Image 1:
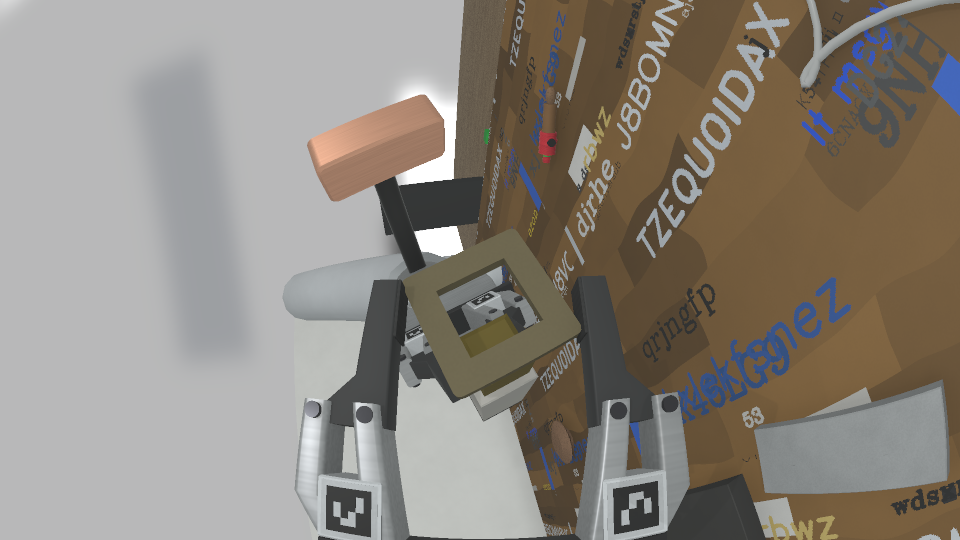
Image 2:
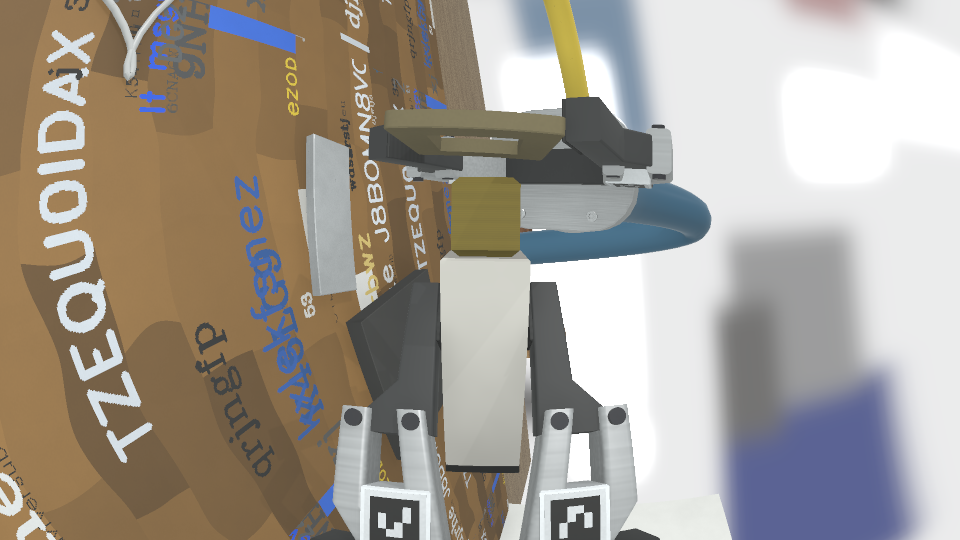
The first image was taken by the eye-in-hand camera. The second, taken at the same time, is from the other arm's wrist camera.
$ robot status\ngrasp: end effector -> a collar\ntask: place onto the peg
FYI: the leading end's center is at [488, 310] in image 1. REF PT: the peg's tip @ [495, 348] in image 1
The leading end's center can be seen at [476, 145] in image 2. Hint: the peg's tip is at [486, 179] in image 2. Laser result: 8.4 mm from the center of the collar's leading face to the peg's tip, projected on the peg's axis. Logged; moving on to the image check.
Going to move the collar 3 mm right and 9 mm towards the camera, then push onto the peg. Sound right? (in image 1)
No. Swing the collar's back end 2.7° right, pivoting on its leading end. Then make that move, and slide it straight on.
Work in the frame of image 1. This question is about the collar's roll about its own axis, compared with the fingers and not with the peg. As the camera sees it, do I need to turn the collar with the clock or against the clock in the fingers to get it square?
with
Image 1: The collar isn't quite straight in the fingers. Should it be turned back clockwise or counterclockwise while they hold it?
It should be turned back clockwise, 27.1 degrees.
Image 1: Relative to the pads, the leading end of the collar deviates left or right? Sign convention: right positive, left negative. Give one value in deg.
+2.0
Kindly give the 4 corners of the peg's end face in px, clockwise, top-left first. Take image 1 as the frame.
[464, 339], [504, 318], [527, 356], [486, 378]
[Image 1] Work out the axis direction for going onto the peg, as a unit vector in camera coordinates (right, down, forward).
[0.02, 0.48, 0.88]
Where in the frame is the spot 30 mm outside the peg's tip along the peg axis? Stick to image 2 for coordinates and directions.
[487, 83]
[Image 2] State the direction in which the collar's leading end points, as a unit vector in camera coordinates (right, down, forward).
[-0.06, 0.98, 0.17]
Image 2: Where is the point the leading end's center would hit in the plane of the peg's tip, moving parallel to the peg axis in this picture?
[476, 176]
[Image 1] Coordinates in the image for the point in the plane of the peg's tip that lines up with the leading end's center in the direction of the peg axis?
[488, 320]
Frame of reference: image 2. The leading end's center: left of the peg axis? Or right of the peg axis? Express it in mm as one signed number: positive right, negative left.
-3
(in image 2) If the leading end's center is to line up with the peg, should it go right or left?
right
